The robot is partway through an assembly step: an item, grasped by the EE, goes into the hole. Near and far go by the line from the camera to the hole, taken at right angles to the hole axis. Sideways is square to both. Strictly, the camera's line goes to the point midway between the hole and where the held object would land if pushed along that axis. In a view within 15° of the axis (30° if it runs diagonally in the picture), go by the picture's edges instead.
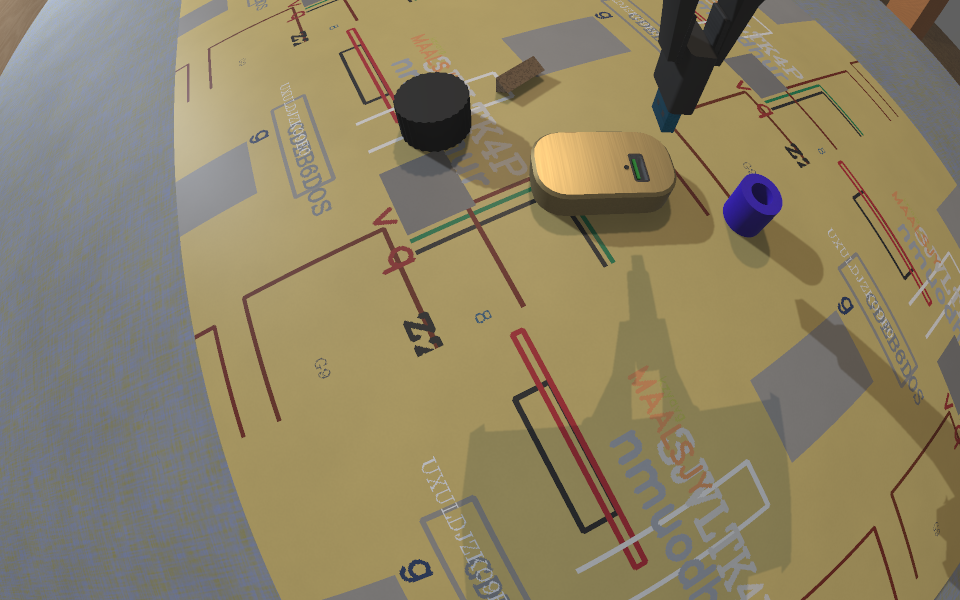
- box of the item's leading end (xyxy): [651, 106, 673, 133]
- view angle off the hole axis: 42°
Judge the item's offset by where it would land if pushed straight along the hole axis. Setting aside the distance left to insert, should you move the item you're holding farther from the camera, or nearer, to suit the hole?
Farther
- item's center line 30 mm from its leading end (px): (688, 51)
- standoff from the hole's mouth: 32.1 mm
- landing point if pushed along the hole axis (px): (638, 175)
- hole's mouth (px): (638, 167)
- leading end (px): (662, 119)
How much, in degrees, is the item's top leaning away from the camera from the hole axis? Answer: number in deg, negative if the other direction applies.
-1
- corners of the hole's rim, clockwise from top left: (629, 155), (640, 155), (648, 180), (636, 180)
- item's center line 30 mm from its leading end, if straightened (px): (689, 50)
